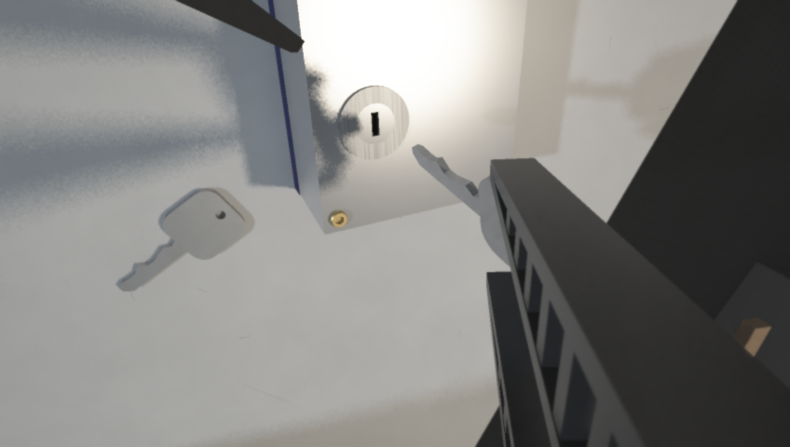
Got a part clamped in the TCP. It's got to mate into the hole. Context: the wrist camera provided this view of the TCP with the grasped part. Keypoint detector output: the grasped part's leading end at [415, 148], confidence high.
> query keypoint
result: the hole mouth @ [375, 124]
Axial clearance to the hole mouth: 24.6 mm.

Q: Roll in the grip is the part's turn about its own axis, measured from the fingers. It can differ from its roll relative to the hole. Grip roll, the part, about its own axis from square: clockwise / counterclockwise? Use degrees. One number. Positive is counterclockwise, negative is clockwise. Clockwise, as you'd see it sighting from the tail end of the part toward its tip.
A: 14

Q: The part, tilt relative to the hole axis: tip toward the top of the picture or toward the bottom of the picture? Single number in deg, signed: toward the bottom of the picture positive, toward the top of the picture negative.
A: -10

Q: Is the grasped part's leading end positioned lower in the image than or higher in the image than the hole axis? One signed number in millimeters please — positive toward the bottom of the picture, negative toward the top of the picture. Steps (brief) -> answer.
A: Tip at [415, 148], hole at [375, 124]
Gap along the axis ≈ 24.6 mm
Pushed straight in, it lands at [384, 125]
Its miss has a component of 2.1 px toward the bottom of the picture
Scale that way ≈ 2.91 px/mm
Offset = 2.1 / 2.91 = 0.7 mm
Answer: 0.7

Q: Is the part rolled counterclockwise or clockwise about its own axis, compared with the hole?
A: counterclockwise

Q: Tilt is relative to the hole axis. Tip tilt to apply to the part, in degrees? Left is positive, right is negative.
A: -10°
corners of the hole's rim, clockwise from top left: [370, 112], [378, 111], [379, 135], [372, 136]
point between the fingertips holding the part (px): [508, 227]
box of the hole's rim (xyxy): [370, 111, 379, 136]
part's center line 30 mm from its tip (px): [480, 202]
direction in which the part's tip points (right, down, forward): [-0.54, -0.56, 0.63]
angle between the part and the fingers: 37 degrees
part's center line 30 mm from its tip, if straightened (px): [467, 187]
